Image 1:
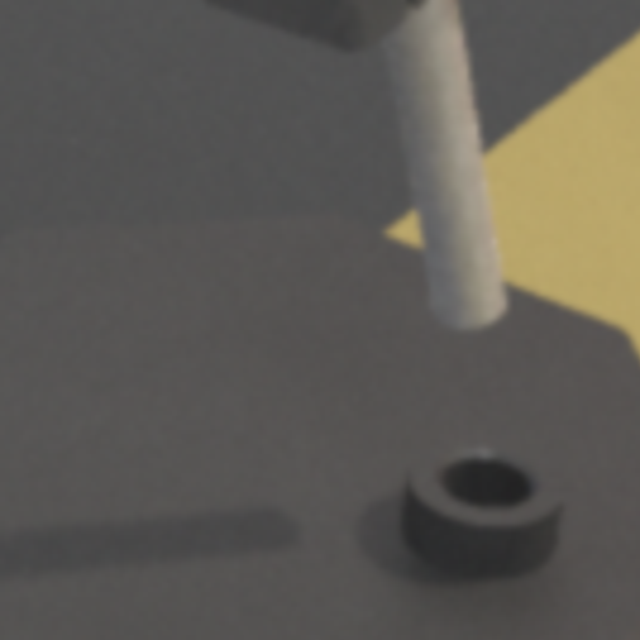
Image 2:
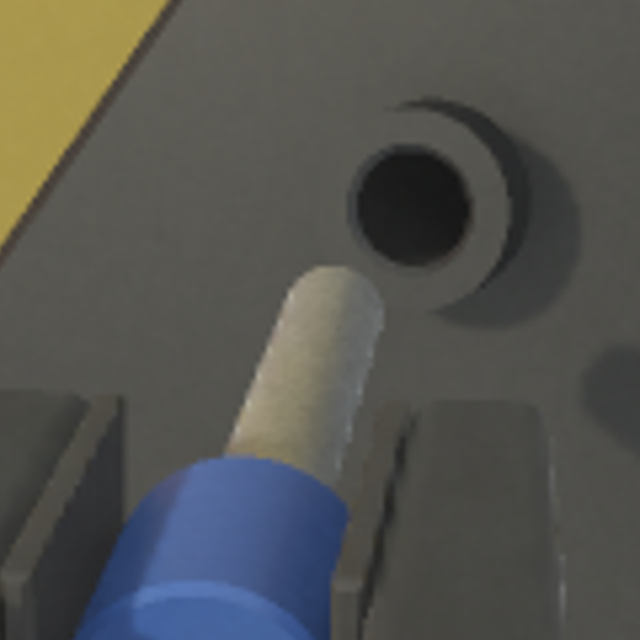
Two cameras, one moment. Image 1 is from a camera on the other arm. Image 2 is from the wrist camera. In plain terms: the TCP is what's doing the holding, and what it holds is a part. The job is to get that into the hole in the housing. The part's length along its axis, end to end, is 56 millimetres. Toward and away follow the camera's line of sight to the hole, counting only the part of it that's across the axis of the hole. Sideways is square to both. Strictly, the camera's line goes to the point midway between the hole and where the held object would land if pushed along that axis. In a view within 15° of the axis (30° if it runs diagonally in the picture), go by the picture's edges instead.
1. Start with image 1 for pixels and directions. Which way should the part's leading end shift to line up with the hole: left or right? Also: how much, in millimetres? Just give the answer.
Right, 3.6 mm

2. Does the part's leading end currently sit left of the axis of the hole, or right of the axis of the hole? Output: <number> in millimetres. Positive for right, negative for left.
-3.6

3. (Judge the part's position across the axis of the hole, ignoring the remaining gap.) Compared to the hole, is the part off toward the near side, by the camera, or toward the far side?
Toward the far side, 2.9 mm.

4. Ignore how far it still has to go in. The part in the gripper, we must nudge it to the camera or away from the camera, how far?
To the camera, 2.9 mm.

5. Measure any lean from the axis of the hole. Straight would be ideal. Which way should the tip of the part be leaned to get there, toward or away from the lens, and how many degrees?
Toward the lens, 4°

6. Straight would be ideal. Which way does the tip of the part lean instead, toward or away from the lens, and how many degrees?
Away from the lens, 4°

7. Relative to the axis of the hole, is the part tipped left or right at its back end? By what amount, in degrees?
Left, 14 degrees
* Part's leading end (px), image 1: (470, 307)
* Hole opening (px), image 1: (486, 478)
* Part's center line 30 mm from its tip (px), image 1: (419, 14)
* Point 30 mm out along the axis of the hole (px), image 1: (528, 192)
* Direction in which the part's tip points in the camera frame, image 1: [0.14, 0.76, 0.63]
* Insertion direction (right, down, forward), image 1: [-0.11, 0.80, 0.59]
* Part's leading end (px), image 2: (333, 312)
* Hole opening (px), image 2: (410, 209)
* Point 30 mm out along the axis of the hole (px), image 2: (265, 276)
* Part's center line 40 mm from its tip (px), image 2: (245, 573)
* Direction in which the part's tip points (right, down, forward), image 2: [-0.02, -0.20, 0.98]
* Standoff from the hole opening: 16.0 mm
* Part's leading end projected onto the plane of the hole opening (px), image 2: (405, 274)
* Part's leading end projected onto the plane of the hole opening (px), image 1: (449, 454)
